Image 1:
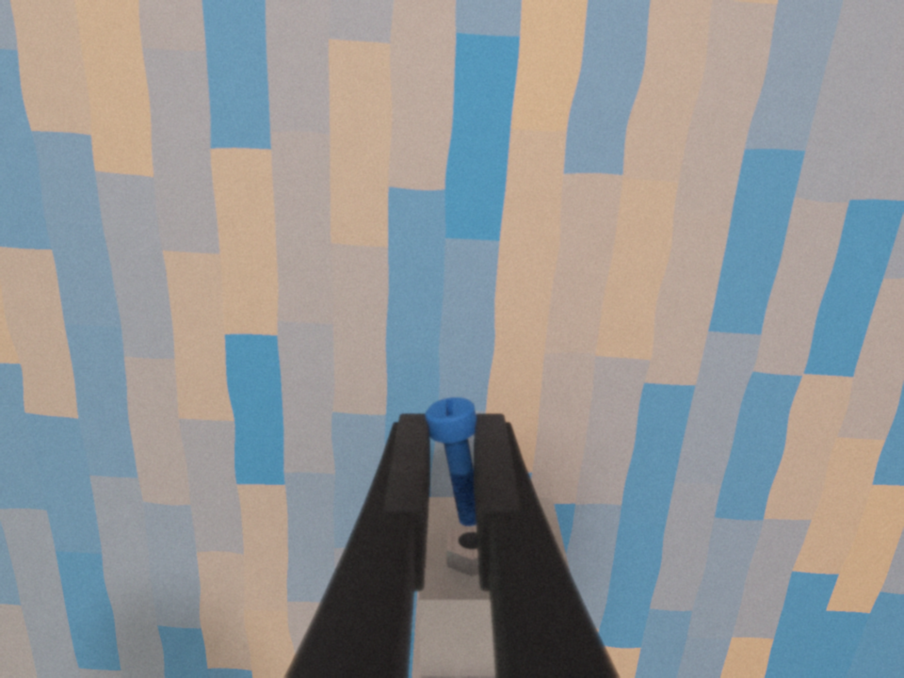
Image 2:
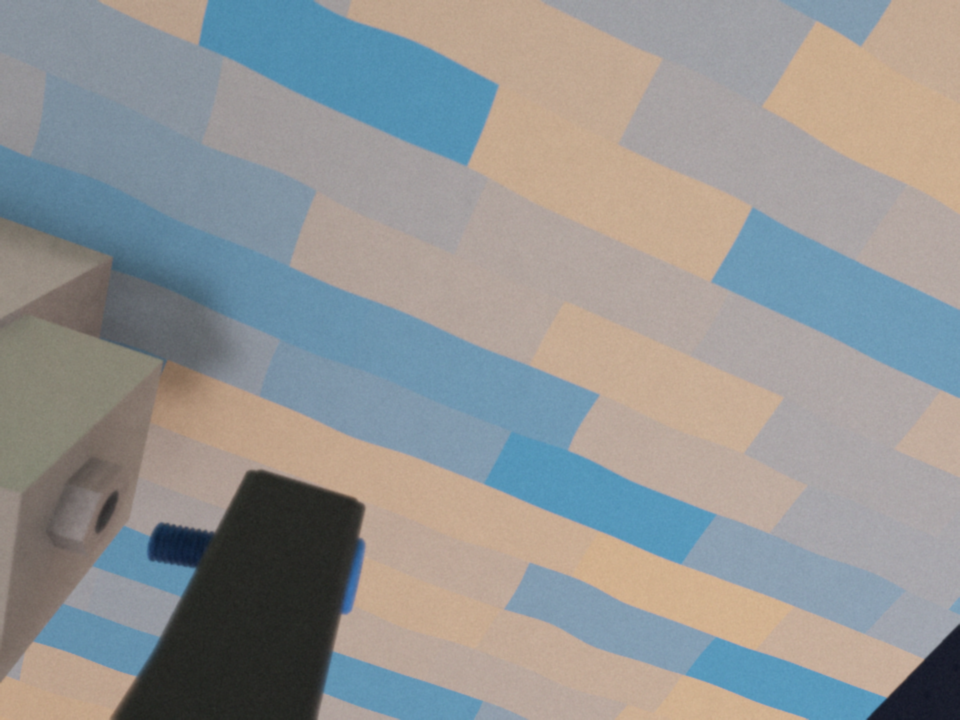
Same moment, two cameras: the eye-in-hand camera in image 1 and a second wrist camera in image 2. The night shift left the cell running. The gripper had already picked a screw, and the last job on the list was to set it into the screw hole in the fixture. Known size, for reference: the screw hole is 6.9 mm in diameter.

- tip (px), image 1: (470, 519)
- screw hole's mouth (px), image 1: (471, 540)
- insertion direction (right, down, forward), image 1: [0.00, 0.93, 0.36]
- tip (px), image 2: (155, 541)
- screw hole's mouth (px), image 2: (107, 511)
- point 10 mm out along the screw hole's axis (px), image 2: (171, 531)
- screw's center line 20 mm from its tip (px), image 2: (286, 564)
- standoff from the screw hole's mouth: 8.8 mm
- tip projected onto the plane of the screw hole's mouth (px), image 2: (96, 523)
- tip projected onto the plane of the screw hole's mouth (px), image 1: (470, 548)

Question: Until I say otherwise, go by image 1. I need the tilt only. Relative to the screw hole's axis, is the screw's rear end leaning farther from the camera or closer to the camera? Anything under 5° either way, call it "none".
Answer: none

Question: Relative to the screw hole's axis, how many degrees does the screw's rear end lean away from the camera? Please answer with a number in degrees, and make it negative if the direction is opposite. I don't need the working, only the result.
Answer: 0

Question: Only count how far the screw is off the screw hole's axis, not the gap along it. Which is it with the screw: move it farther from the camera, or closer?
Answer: Move it farther from the camera, 3.3 mm.

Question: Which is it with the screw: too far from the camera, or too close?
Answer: Too close to the camera, 3.3 mm.

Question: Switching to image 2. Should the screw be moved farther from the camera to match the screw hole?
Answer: Yes

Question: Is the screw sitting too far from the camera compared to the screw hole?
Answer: No

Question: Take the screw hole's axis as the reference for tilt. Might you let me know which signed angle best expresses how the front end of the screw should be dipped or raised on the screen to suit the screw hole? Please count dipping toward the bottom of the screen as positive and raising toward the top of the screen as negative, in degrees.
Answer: -7°

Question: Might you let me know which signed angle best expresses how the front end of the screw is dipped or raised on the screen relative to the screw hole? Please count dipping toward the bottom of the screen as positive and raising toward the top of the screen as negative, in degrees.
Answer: +7°
